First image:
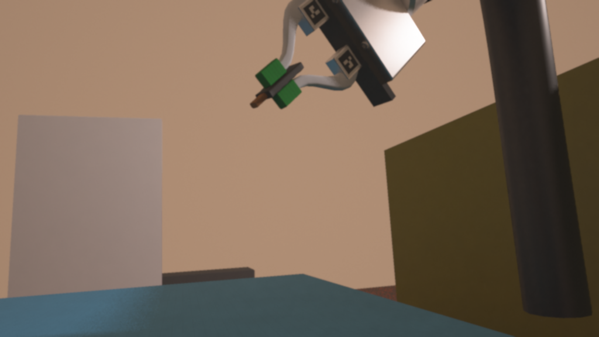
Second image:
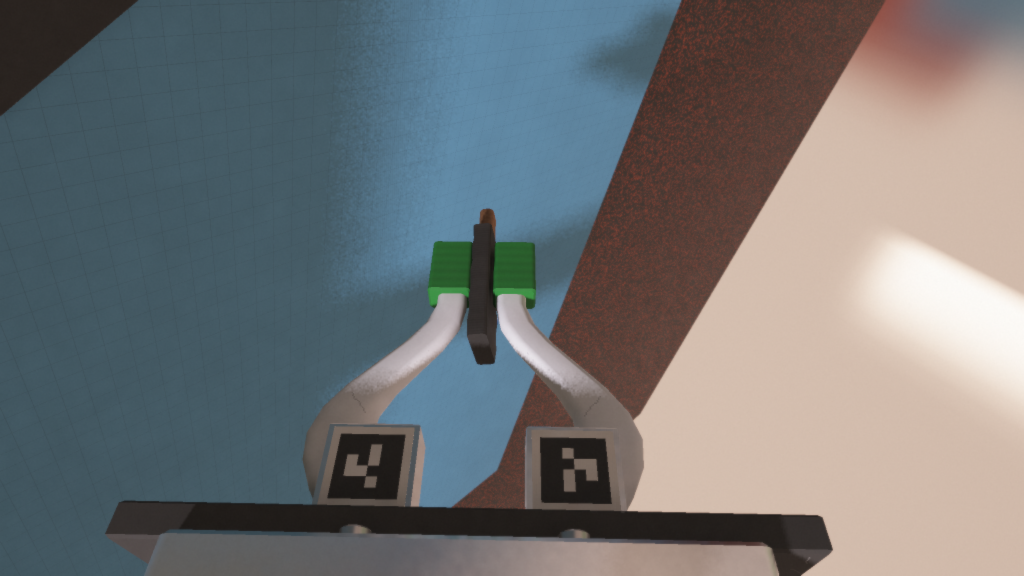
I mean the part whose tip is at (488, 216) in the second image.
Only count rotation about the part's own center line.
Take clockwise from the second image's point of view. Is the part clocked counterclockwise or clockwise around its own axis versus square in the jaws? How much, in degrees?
8 degrees counterclockwise
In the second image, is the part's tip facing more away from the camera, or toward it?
away
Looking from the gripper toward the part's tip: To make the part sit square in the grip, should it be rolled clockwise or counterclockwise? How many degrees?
8 degrees clockwise
